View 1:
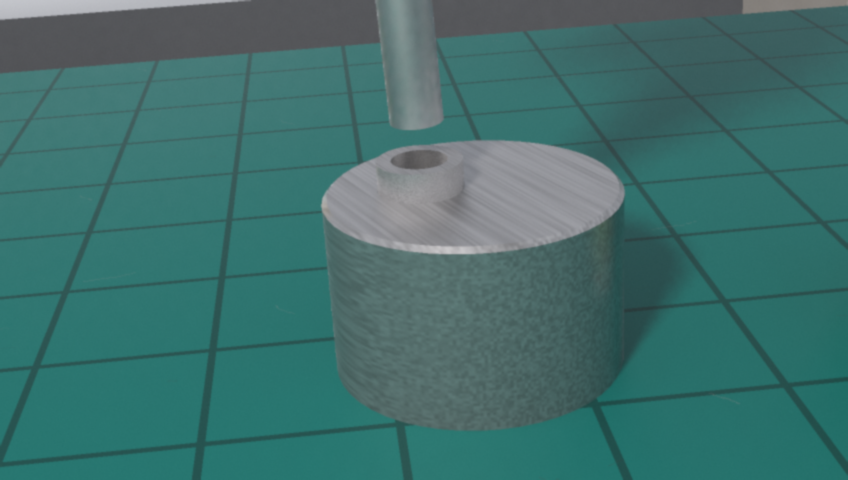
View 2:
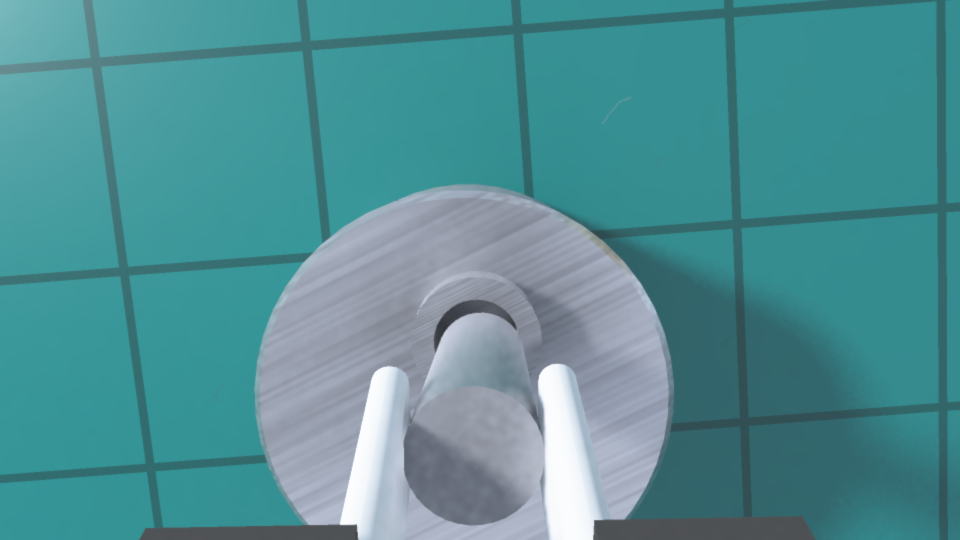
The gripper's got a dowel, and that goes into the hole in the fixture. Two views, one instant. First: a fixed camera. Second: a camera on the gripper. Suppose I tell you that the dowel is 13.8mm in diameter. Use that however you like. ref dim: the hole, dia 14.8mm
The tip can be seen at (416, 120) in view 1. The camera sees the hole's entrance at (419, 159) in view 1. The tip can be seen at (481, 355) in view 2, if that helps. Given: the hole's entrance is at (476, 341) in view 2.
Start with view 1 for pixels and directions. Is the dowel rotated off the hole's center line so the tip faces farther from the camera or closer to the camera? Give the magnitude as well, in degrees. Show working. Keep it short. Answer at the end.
If it were straight, the dowel would be seen about 72° from end-on
It's seen about 71° from end-on
Its tail end leans 72 - 71 = 1° closer to the camera, so its tip points farther from the camera
So: 1 deg farther
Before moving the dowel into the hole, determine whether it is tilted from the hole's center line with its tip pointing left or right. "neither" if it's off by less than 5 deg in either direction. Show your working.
Tip at (416, 120)
20 mm back along its center line: (408, 44)
If it were straight, that would be at (411, 44)
The difference has a component of 3.4 px left
At about 4.02 px/mm, that's 3.4 / 4.02 = 0.8 mm
Its tail end leans asin(0.8 / 20) = 2° that way, so its tip points right
So: neither
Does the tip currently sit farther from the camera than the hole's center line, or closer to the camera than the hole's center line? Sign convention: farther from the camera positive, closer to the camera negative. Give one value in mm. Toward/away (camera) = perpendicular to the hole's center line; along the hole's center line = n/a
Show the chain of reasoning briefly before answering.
View 1: tip at (416, 120), hole at (419, 159)
View 2: tip at (481, 355), hole at (476, 341)
Let g be the gap along the axis, d the offset away from view 1's camera, and s the offset to the right in view 1
s ≈ 0.0 mm
In view 1 it looks 9.9 mm out along the axis: 0.94 g + 0.33 d = 9.9
In view 2 it looks 0.7 mm across the axis (right is positive): 1.0 d + 0.02 s = 0.7
Solving: g = 10.3 mm, d = 0.7 mm
So: +0.7
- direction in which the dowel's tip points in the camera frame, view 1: [0.10, 0.91, 0.41]
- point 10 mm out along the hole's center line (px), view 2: (476, 355)
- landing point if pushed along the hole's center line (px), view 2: (480, 341)
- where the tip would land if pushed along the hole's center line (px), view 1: (419, 158)
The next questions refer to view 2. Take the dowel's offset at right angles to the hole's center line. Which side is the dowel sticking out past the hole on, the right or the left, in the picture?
right
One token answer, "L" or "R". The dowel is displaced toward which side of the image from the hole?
R
